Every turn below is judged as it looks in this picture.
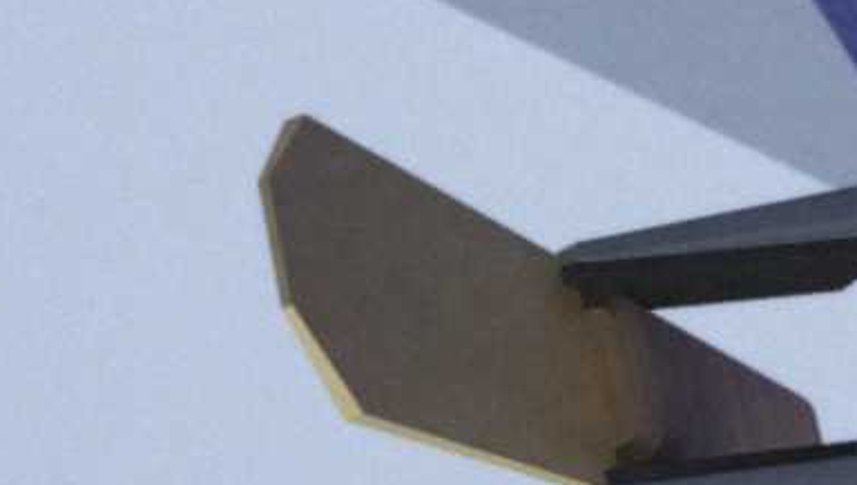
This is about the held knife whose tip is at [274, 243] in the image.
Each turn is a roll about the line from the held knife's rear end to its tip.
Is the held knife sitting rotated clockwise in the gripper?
No
